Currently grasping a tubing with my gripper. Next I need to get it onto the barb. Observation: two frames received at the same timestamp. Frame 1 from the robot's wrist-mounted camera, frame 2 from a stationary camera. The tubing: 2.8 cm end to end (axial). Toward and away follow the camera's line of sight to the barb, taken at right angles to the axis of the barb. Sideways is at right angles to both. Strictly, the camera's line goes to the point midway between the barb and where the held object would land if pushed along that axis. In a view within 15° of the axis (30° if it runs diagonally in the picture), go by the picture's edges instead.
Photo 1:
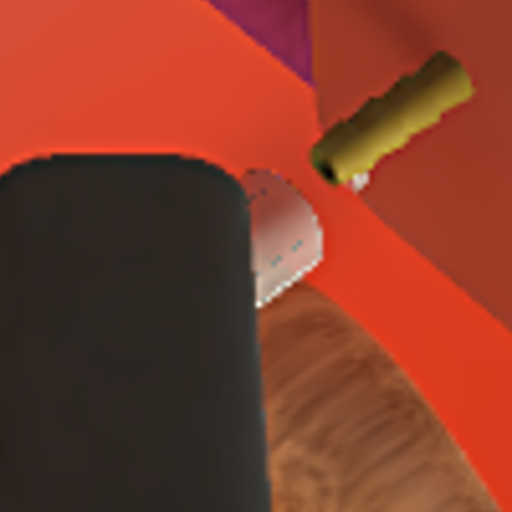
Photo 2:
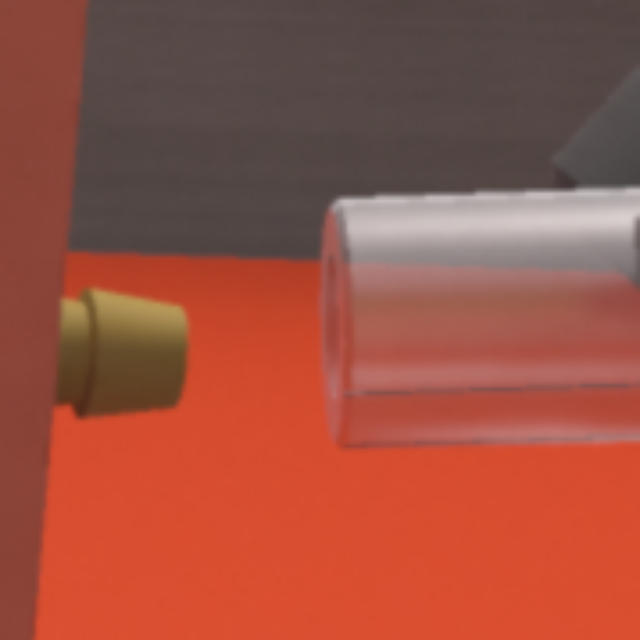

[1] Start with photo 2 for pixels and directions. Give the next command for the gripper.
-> Tilt the tubing's tail end 4 degrees toward the bottom of the picture and 10 degrees to the far side, pivoting on its leading end. Move the tubing 1 mm toward the bottom of the picture. Then slide it straight on.
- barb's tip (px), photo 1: (323, 167)
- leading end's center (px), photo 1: (282, 216)
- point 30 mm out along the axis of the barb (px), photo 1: (34, 375)
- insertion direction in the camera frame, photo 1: [0.79, -0.50, 0.36]
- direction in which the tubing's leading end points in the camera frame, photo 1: [0.73, -0.43, 0.52]
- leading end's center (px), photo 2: (332, 325)
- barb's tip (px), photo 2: (175, 357)
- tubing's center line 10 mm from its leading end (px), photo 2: (605, 316)
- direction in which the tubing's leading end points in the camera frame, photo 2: [-1.00, 0.02, 0.10]
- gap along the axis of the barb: 6 mm
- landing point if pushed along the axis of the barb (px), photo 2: (178, 318)
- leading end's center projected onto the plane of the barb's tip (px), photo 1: (335, 178)
